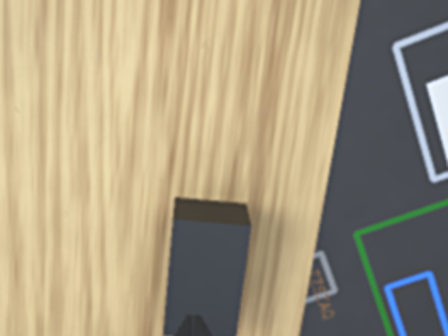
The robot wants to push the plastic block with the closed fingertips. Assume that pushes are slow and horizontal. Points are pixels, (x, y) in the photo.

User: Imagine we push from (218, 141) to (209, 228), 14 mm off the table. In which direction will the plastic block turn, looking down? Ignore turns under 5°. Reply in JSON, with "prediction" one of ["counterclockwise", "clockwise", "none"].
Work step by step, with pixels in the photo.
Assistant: In the photo, it goes mostly down.
The center of mass is at (204, 268).
The push's line passes through the center of mass.
Pushing down, through the center of mass, slides it with almost no turn.
Answer: {"prediction": "none"}
